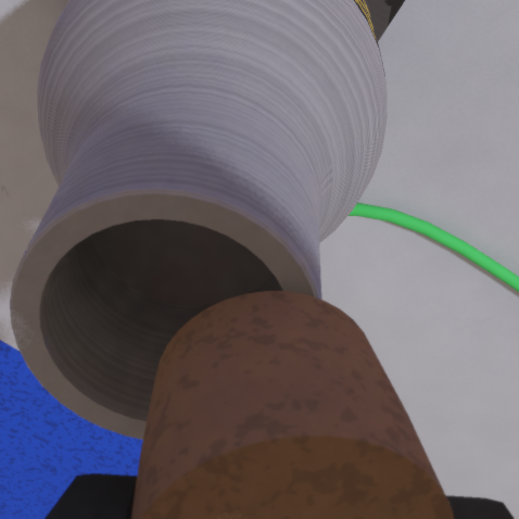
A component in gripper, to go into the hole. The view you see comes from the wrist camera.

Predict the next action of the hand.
Swing the component's rear end 7.3° to the left, pivoting on its leading end. Shift the component 11.8 mm to the left and 4.5 mm toward the viewer. Then push it straight in.
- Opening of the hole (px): (166, 329)
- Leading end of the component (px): (266, 383)
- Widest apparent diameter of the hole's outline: 254 px
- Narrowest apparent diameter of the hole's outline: 202 px
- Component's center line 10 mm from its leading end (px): (276, 447)
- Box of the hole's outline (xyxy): [39, 220, 291, 423]
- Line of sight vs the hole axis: 37.6°
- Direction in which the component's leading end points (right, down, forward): [-0.12, -0.47, 0.87]
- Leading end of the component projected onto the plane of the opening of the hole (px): (267, 373)
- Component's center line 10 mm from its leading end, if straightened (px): (263, 448)
